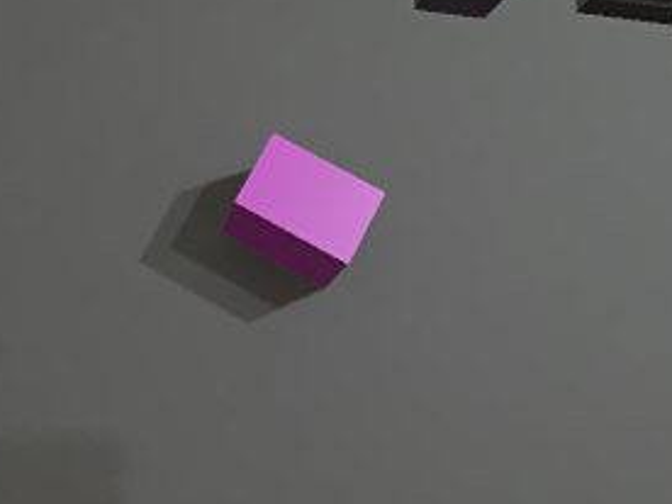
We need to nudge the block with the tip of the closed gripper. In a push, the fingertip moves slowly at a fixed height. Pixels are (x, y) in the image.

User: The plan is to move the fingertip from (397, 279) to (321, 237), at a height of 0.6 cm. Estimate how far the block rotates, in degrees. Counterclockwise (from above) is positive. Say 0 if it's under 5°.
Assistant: 0
